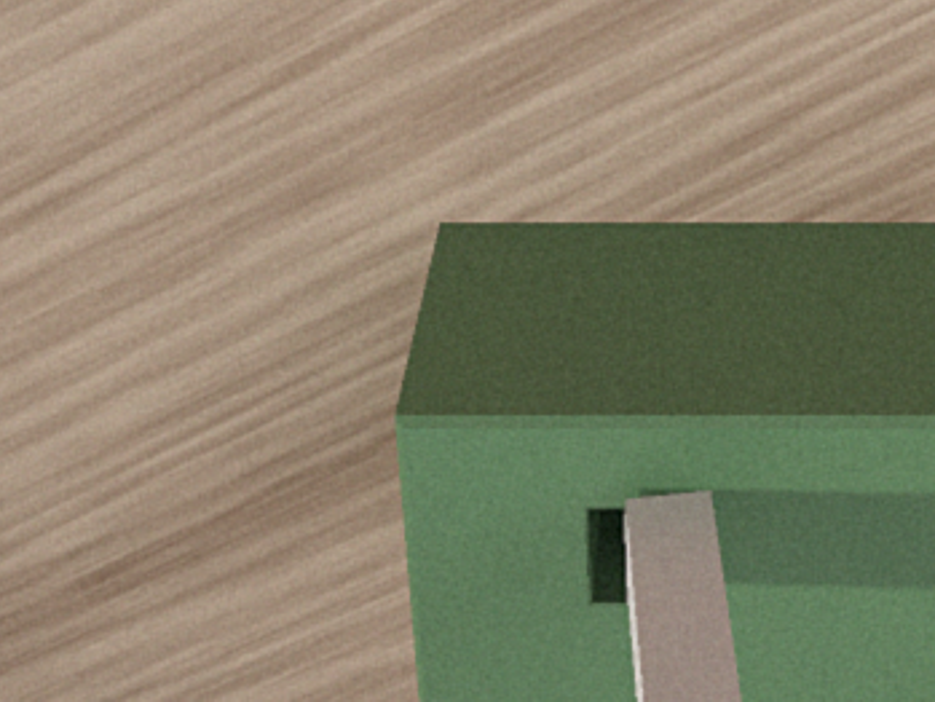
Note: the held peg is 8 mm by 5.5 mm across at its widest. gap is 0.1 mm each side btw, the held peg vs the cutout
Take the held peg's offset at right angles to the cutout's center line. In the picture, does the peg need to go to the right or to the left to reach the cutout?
It needs to go to the left.
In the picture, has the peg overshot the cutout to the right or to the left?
It has overshot to the right.
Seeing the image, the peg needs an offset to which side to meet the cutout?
The left
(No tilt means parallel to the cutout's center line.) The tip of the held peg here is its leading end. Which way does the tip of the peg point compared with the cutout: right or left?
Left
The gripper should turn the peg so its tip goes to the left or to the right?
So the tip goes to the right.
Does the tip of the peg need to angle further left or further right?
Further right
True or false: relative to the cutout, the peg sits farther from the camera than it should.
False
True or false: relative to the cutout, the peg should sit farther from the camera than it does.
True
